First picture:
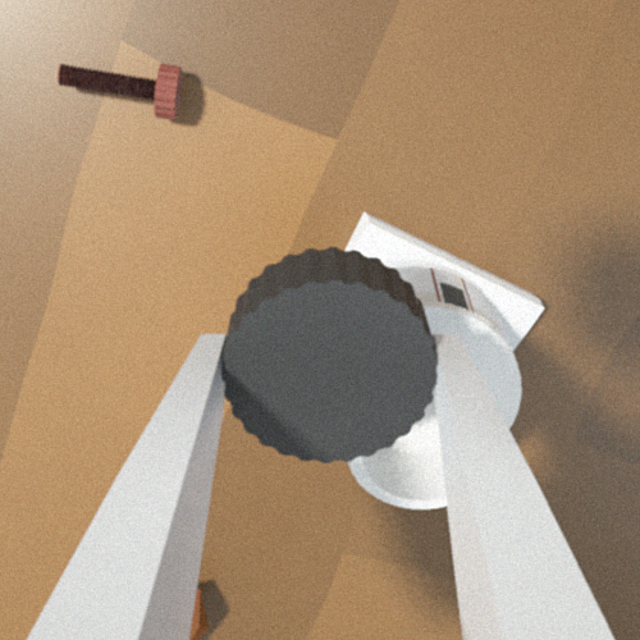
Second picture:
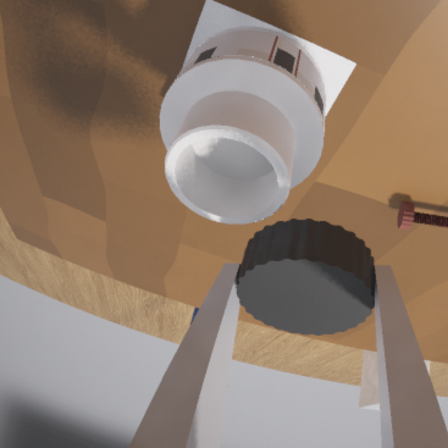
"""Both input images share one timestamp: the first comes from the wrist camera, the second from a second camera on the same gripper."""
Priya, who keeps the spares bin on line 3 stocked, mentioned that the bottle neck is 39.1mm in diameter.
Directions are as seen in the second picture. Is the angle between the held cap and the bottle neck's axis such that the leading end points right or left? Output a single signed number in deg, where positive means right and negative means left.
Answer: 3

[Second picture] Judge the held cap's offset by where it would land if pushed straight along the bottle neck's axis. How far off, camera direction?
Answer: 28.7 mm too far from the camera.
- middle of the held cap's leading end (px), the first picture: [328, 338]
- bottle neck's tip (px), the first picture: [424, 451]
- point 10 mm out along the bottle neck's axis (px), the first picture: [429, 479]
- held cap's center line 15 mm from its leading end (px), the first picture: [330, 375]
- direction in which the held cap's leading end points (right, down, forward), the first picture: [-0.04, -0.47, 0.88]
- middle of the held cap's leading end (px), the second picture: [309, 263]
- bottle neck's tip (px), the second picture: [225, 181]
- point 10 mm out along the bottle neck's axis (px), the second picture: [218, 204]
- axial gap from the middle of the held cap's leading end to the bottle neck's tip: 3.1 mm
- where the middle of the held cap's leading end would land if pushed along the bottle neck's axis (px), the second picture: [309, 256]
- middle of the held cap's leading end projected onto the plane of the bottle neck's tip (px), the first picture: [328, 331]

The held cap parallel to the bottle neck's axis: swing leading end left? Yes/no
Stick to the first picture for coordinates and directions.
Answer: no

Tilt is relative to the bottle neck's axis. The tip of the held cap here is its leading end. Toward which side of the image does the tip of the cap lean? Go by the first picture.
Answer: Left
